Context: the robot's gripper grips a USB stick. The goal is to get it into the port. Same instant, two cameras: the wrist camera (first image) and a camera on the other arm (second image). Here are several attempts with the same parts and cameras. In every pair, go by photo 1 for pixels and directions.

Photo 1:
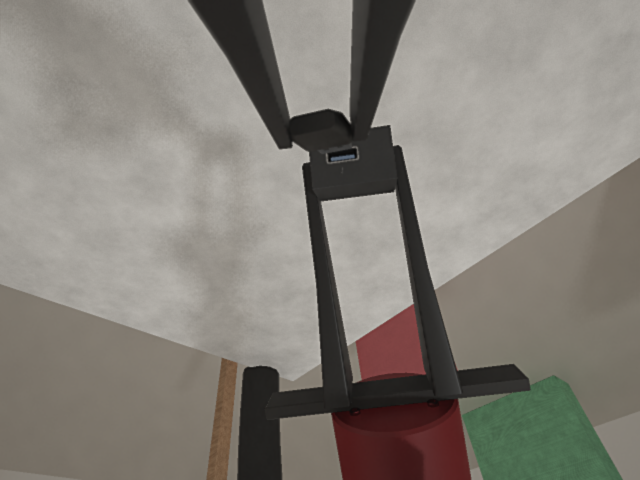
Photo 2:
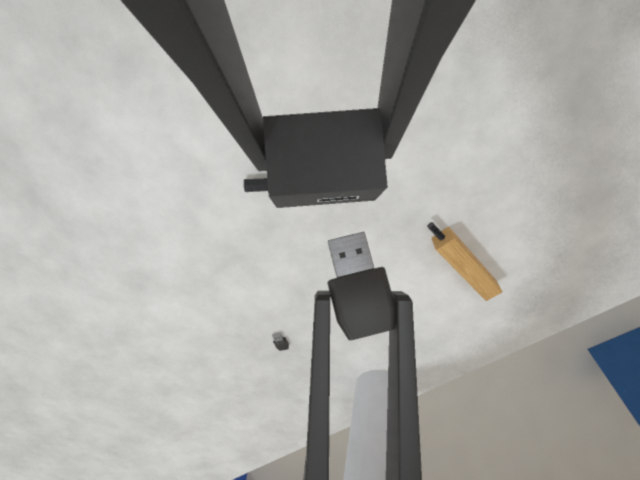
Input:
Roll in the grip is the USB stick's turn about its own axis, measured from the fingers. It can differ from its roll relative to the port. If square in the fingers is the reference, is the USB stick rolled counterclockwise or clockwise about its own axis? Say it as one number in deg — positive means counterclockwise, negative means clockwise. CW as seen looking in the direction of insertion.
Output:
1.2
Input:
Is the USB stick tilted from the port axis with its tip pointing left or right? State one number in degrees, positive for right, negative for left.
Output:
9.9
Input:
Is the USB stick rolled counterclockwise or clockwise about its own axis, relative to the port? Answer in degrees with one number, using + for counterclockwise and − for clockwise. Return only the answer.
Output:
0.0
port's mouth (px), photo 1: [342, 155]
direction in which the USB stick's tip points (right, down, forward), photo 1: [0.28, 0.01, 0.96]

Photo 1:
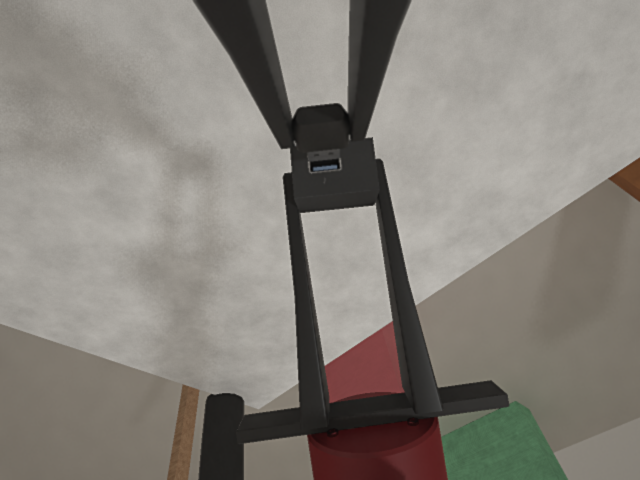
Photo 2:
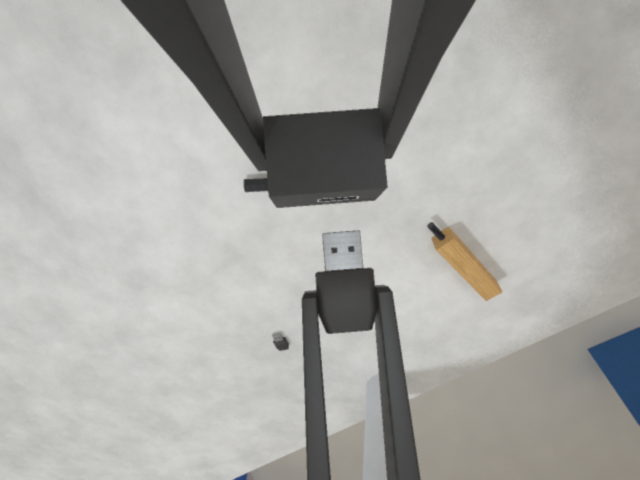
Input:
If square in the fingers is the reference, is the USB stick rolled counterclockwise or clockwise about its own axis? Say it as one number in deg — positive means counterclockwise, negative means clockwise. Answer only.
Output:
0.0
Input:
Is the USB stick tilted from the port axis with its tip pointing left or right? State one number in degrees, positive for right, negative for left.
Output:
0.0
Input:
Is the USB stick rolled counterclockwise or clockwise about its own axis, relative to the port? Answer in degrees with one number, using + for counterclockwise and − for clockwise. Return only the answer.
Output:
0.0
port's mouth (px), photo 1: [324, 165]
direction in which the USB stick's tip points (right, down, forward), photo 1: [0.05, 0.20, 0.98]

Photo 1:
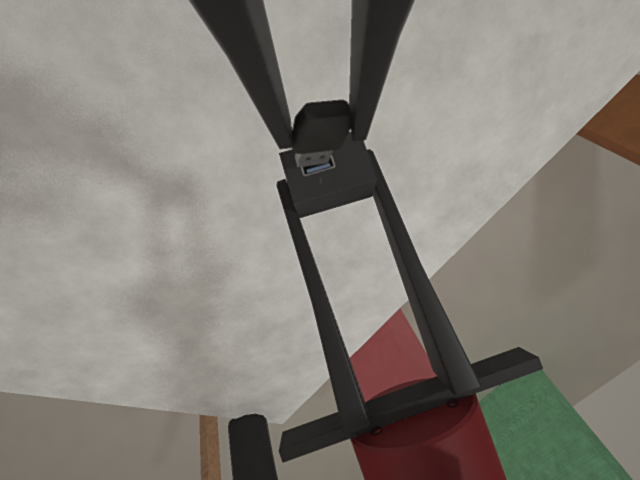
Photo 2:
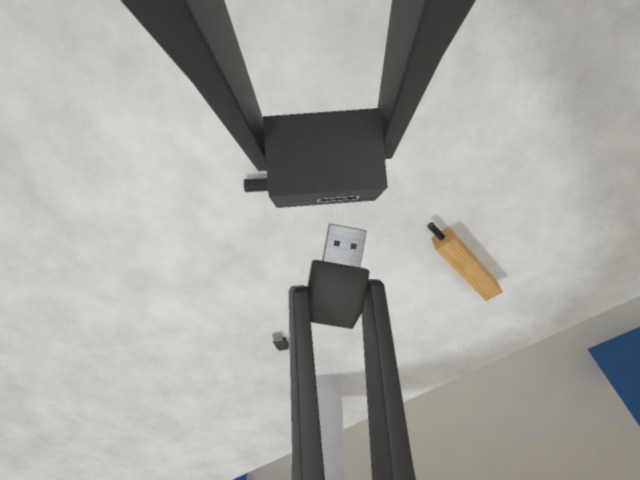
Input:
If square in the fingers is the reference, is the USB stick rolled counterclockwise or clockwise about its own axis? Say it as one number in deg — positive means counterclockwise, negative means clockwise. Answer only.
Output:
8.7
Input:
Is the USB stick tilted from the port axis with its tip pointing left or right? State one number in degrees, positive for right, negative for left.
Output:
-14.0
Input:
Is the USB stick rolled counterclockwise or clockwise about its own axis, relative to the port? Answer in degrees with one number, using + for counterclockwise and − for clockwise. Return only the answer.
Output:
-3.1
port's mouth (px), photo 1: [317, 165]
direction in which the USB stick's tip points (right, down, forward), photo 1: [-0.18, 0.32, 0.93]

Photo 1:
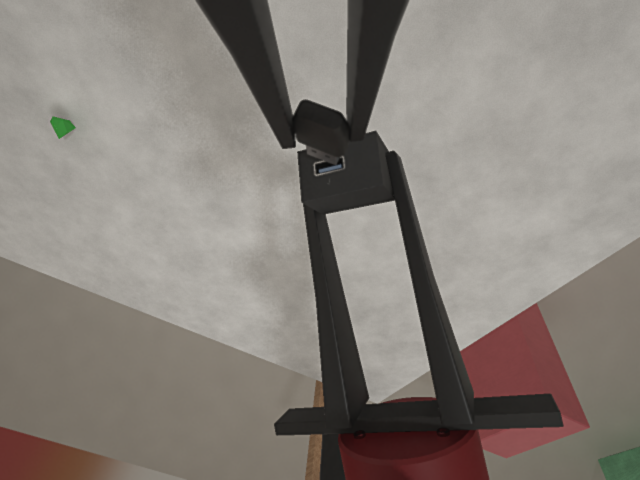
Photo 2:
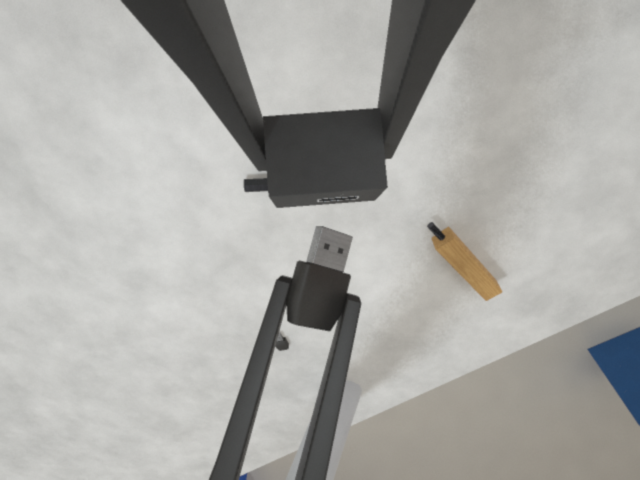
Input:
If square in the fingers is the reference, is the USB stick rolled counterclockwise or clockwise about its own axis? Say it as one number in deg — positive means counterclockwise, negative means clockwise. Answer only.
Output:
-28.8
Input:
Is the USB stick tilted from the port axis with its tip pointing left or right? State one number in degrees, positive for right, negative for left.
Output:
-19.8
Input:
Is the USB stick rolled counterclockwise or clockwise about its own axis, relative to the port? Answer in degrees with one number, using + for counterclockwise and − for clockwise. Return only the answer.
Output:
-28.8
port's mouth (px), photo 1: [329, 166]
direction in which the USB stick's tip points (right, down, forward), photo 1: [0.05, 0.20, 0.98]

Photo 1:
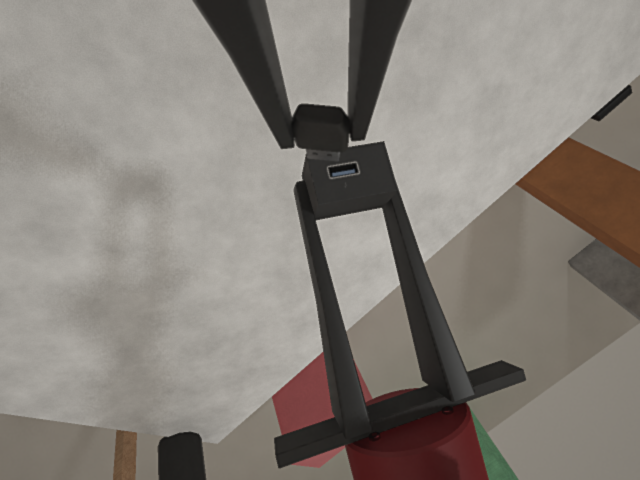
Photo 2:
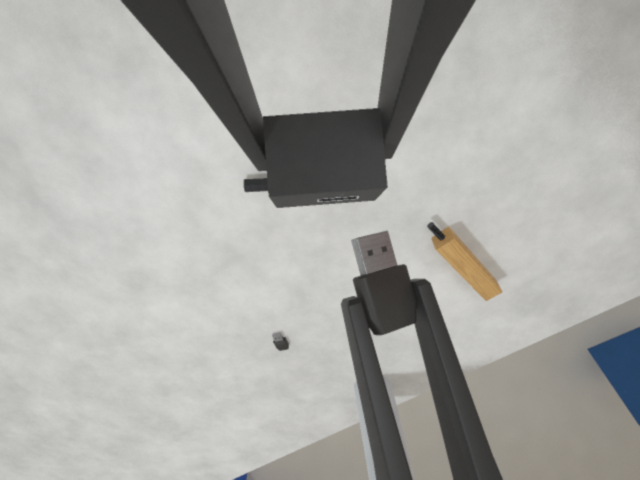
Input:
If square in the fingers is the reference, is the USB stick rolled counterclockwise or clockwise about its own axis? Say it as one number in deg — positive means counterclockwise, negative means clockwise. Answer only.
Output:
-12.6
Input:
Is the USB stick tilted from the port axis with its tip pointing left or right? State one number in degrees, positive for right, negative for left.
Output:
8.3
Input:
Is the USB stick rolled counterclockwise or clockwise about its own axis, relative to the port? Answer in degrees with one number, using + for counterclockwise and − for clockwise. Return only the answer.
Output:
-20.3
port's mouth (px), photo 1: [343, 170]
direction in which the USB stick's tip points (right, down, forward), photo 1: [0.05, 0.20, 0.98]

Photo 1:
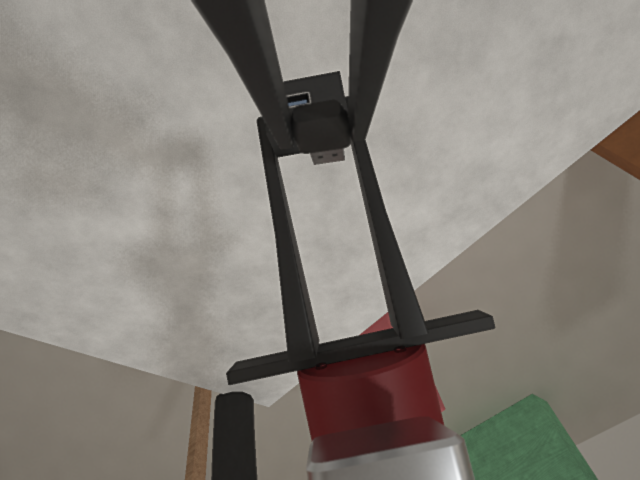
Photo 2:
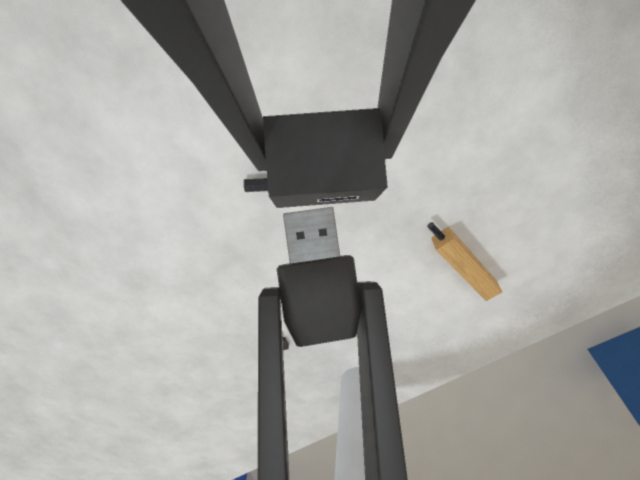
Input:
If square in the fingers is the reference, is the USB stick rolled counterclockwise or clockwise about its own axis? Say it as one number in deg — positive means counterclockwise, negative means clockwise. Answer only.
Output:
-0.2
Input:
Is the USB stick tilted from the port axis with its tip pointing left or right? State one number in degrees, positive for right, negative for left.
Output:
3.5
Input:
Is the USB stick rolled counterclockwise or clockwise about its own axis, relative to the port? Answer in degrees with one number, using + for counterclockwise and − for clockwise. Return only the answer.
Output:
-3.8
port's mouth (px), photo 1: [294, 100]
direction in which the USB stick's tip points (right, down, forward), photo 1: [0.15, 0.27, 0.95]
